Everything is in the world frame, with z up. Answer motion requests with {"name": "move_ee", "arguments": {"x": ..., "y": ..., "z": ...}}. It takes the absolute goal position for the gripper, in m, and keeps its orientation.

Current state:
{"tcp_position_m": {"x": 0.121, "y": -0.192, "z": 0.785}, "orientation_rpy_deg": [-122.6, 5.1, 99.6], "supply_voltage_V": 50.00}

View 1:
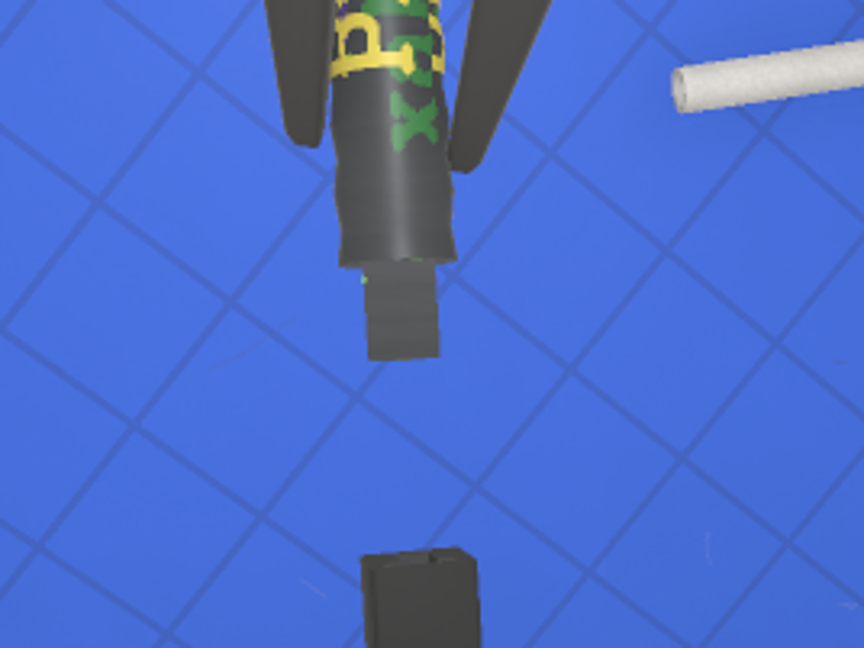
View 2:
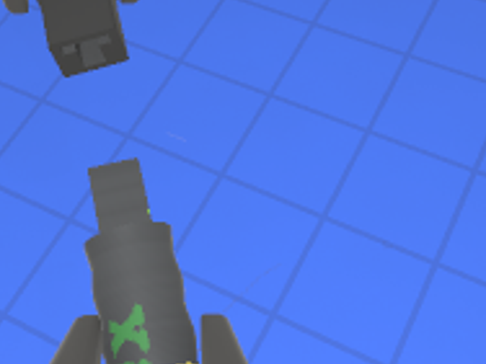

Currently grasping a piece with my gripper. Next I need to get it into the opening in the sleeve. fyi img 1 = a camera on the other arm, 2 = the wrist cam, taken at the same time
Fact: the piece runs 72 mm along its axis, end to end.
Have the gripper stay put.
{"name": "move_ee", "arguments": {"x": 0.121, "y": -0.192, "z": 0.785}}
